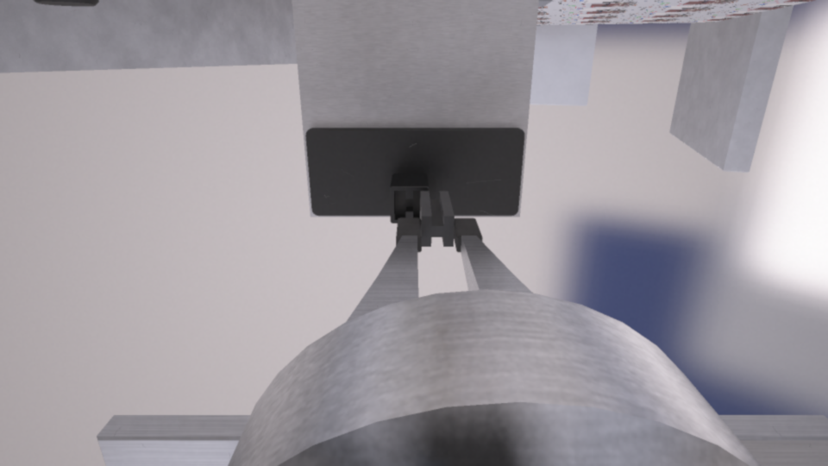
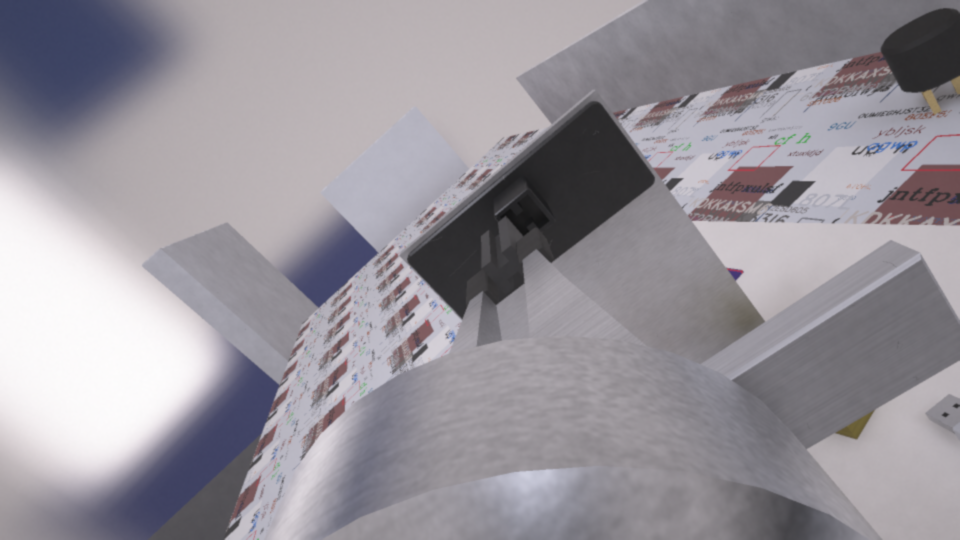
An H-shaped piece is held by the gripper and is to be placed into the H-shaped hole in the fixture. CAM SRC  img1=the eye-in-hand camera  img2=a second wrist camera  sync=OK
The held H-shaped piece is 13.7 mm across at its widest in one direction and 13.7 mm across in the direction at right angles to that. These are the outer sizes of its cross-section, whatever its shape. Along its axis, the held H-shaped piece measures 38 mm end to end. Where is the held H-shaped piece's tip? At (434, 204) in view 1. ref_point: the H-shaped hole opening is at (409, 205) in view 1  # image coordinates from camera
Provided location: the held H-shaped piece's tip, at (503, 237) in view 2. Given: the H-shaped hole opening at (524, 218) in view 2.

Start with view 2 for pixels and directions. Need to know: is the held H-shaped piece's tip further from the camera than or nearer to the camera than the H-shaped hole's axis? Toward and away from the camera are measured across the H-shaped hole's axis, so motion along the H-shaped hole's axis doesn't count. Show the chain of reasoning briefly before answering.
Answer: View 2: tip at (503, 237), H-shaped hole at (524, 218)
View 1: tip at (434, 204), H-shaped hole at (409, 205)
Let g be the gap along the axis, d the offset away from view 2's camera, and s the offset to the right in view 2
s ≈ -10.5 mm
In view 2 it looks 5.1 mm out along the axis: 0.29 g + 0.95 d + 0.08 s = 5.1
In view 1 it looks -0.9 mm out along the axis: 0.3 g - 0.86 d - 0.41 s = -0.9
Solving: g = 0.3 mm, d = 6.2 mm
Answer: Further
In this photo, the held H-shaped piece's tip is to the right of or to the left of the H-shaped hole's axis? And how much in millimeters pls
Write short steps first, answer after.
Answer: Tip at (503, 237), H-shaped hole at (524, 218)
Gap along the axis ≈ 0.2 mm
Pushed straight in, it lands at (503, 237)
Its miss has a component of 24.8 px to the left
Scale that way ≈ 2.35 px/mm
Offset = 24.8 / 2.35 = 10.6 mm
Answer: Left, 10.6 mm
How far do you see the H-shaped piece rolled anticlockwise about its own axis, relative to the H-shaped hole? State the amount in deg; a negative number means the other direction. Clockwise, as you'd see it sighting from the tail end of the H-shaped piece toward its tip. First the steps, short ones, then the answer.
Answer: Across its tip, its midline runs from (491, 247) to (515, 227)
Matched to the H-shaped hole, that would run from (491, 247) to (515, 227)
So it's rolled about 0°
Answer: 0
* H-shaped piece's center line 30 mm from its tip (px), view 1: (436, 225)
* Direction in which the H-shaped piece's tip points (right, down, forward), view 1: [0.00, -0.36, 0.93]
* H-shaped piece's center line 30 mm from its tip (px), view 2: (507, 262)
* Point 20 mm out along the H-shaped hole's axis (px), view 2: (529, 233)
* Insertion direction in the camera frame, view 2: [0.00, -0.37, 0.93]
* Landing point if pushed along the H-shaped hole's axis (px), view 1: (434, 204)
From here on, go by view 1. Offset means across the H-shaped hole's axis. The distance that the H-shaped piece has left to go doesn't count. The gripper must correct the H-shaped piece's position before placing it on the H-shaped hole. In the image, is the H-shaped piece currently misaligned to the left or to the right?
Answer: To the right
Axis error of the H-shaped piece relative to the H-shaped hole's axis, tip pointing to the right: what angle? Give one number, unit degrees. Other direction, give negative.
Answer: 0
